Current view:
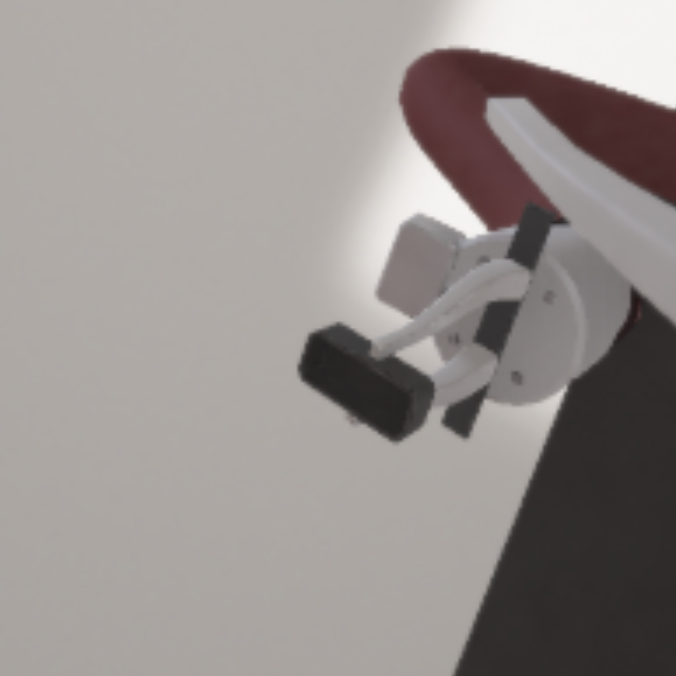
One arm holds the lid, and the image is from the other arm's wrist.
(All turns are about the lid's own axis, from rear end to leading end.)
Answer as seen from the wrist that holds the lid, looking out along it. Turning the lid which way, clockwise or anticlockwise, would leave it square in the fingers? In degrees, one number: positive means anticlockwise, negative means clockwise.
1.6
